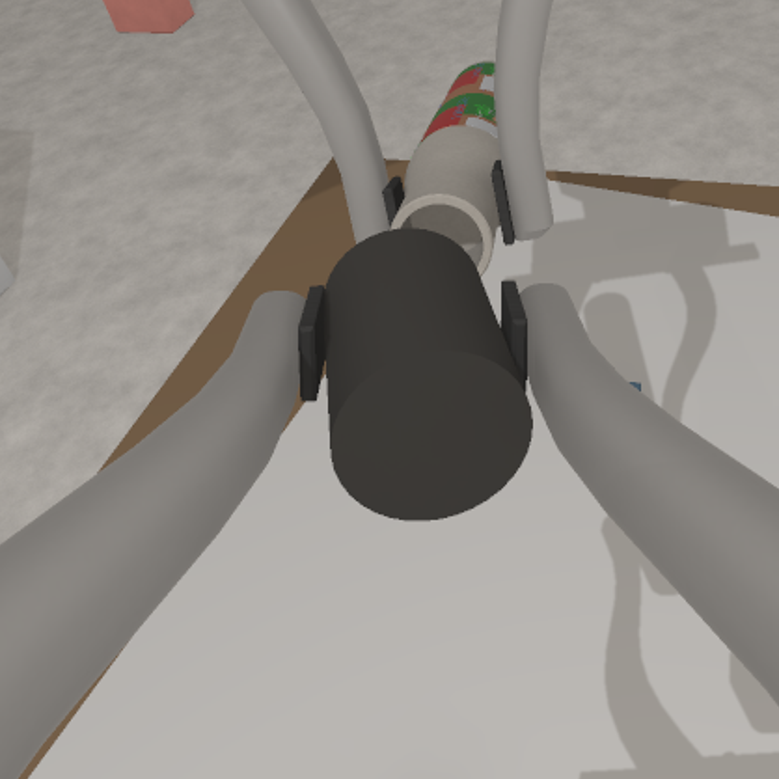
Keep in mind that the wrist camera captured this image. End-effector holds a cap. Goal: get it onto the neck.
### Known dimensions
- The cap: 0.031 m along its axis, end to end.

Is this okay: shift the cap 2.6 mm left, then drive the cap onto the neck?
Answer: No. That move goes the wrong way. Tilt the cap's rear end 16° left, pivoting on its leading end. Shift the cap 2.6 mm right. Then push it straight on.
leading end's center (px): [403, 299]
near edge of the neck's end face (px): [457, 197]
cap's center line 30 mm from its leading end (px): [432, 431]
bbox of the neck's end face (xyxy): [388, 194, 492, 294]
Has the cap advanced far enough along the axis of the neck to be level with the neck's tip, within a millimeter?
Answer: no
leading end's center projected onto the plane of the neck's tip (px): [426, 239]
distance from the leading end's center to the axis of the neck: 2.6 mm
